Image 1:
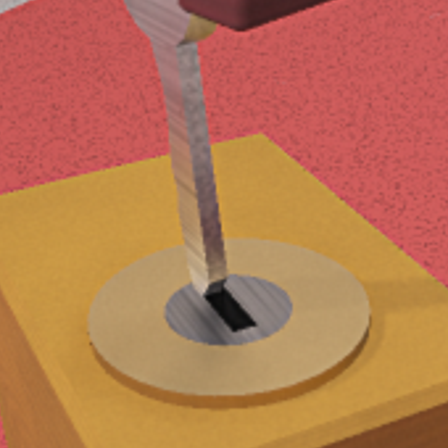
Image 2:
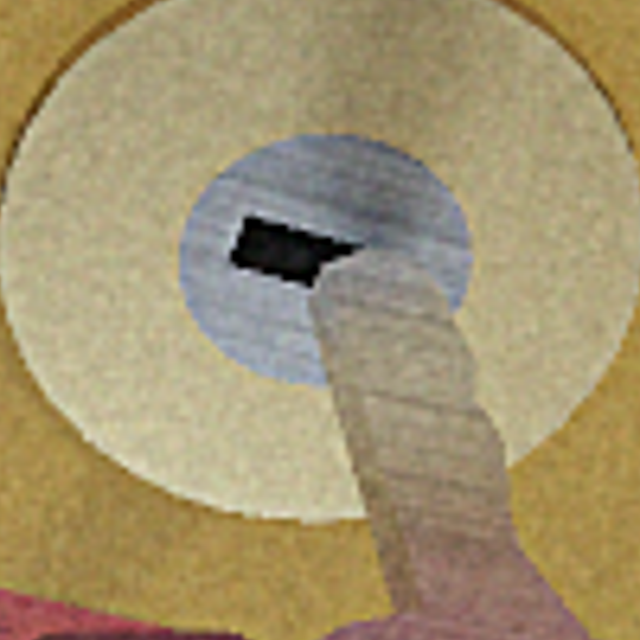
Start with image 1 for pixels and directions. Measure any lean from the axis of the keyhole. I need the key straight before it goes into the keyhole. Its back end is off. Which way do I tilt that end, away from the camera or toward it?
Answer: Toward the camera.
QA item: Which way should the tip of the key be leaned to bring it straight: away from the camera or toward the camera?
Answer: The tip should be leaned 4° away from the camera.
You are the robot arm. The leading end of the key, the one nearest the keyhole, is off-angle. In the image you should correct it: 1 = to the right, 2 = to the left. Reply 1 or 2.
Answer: 2
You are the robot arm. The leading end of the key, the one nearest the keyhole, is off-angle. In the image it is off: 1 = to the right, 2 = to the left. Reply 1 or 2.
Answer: 1
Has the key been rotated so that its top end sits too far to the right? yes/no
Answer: no
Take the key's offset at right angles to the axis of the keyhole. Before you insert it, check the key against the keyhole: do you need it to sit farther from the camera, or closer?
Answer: Closer
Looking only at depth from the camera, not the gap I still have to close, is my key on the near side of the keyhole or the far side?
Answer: It's on the far side.
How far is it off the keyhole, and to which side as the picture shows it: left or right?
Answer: 2 mm to the left
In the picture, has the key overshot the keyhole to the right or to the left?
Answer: It has overshot to the left.
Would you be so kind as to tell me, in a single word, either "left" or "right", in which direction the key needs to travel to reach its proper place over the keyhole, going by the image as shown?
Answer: right
